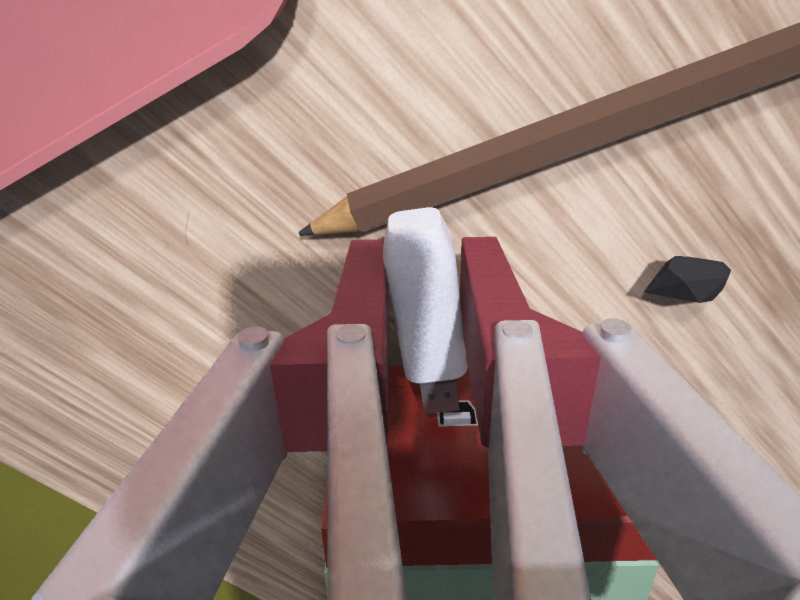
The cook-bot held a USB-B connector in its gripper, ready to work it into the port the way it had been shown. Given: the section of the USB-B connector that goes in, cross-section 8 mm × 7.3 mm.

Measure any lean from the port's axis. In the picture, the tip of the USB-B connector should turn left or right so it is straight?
left

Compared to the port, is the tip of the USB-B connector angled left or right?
Right.

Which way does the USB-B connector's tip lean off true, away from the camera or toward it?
Away

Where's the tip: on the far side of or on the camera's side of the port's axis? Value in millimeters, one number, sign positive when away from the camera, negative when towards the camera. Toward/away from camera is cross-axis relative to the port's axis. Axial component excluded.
-1.0

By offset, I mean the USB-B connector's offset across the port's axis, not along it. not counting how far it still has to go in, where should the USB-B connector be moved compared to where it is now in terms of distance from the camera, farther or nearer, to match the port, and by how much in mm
farther, 1.0 mm

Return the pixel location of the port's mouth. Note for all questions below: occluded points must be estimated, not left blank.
[456, 413]

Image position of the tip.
[441, 401]

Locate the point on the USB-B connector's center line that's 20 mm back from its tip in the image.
[431, 337]

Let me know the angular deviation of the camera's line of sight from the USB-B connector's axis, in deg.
44

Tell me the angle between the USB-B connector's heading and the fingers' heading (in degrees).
86

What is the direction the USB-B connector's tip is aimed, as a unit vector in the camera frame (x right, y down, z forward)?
[0.14, 0.79, 0.59]

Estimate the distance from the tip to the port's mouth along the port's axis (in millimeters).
4.3

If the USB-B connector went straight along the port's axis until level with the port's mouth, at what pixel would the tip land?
[440, 415]
